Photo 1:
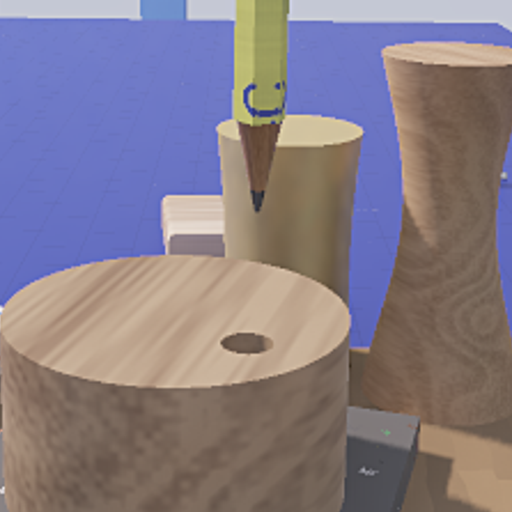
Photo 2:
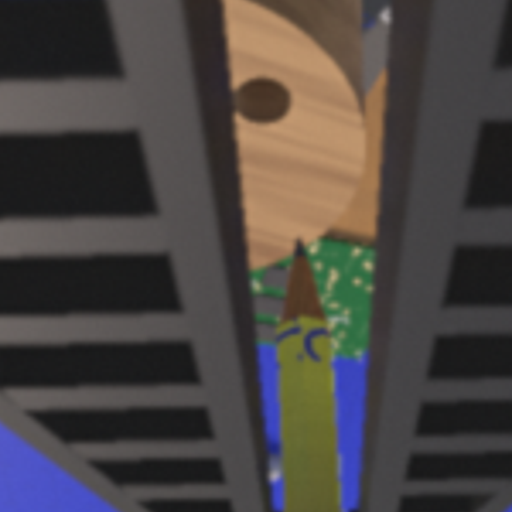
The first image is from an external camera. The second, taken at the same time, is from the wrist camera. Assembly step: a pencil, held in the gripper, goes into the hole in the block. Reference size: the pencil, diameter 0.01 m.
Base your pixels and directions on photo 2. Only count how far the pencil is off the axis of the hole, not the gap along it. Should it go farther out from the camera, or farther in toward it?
Farther out from the camera, 0.7 mm.

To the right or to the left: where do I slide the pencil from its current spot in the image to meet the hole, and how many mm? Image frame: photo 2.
To the left, 6.1 mm

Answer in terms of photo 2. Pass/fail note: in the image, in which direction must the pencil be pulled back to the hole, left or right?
Left

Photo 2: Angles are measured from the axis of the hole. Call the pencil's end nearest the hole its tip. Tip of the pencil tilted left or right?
Left
